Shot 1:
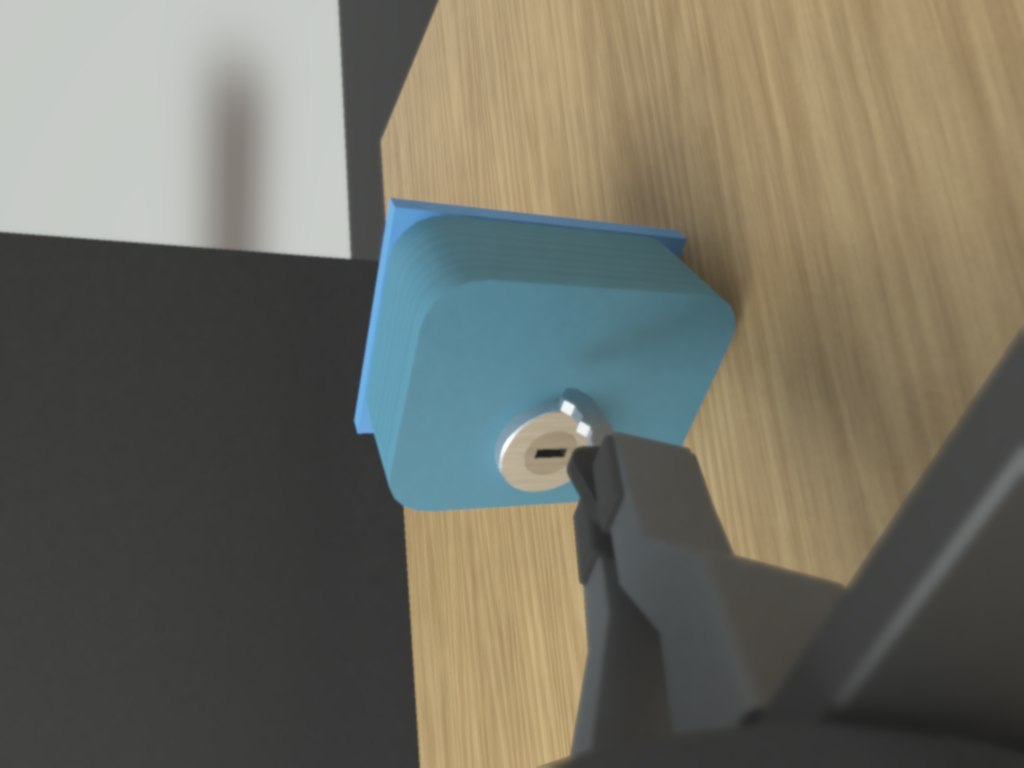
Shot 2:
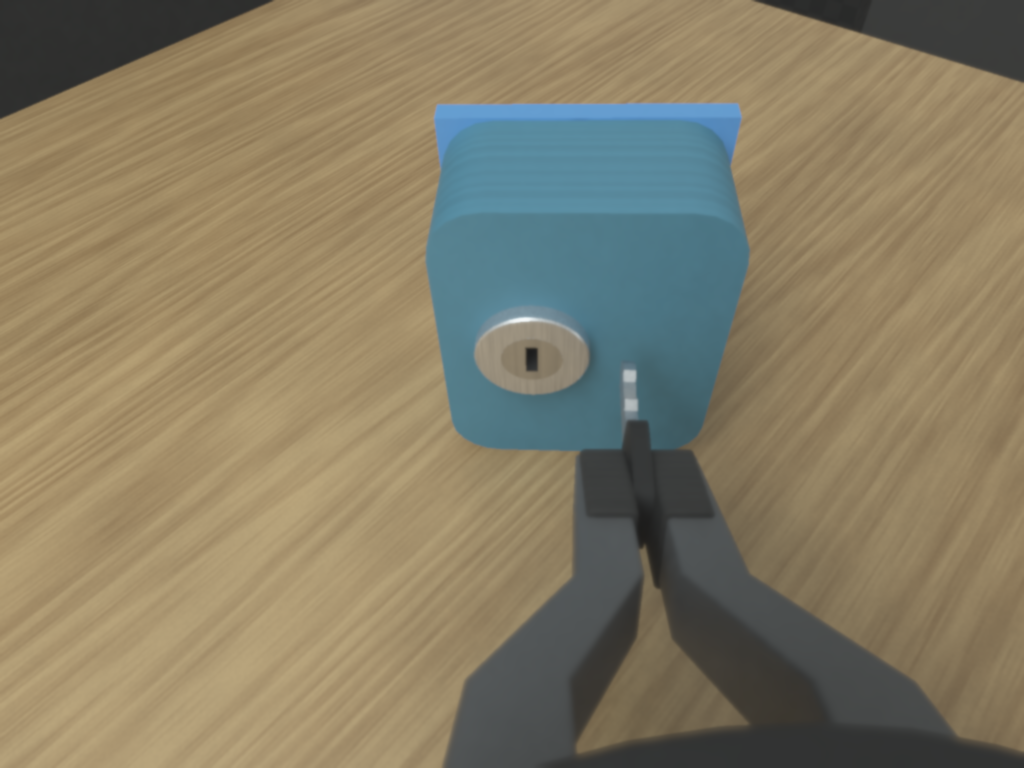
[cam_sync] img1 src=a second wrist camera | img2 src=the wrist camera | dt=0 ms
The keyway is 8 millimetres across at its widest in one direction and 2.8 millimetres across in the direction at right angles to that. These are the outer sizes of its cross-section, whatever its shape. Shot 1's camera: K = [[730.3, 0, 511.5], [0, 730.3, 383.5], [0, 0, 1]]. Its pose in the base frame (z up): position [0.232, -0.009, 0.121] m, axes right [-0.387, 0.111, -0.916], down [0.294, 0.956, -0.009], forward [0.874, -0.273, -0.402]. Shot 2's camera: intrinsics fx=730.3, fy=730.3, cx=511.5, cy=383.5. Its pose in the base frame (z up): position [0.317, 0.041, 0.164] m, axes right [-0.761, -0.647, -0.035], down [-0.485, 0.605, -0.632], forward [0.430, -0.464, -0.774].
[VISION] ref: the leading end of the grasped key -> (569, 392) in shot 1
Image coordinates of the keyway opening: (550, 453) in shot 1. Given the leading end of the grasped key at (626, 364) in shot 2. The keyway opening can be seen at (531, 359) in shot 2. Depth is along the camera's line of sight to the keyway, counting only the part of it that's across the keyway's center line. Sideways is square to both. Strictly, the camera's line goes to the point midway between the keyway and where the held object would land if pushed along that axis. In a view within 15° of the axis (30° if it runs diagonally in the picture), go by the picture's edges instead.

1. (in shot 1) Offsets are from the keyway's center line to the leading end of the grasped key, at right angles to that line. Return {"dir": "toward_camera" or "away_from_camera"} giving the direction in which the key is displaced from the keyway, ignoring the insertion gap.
{"dir": "toward_camera"}
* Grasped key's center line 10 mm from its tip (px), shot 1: (586, 421)
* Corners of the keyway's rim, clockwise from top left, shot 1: (537, 449), (567, 448), (564, 457), (534, 458)
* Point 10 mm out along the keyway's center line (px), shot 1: (566, 481)
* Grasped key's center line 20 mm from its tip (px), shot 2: (631, 440)
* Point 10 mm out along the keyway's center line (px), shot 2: (530, 395)
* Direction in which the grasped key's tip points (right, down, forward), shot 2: [0.05, -0.76, 0.64]
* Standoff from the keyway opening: 3.6 mm
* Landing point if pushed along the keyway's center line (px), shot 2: (626, 351)
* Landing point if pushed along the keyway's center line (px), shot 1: (563, 383)
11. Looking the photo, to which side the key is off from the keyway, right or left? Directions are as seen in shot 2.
Right
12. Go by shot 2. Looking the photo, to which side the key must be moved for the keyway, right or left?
Left
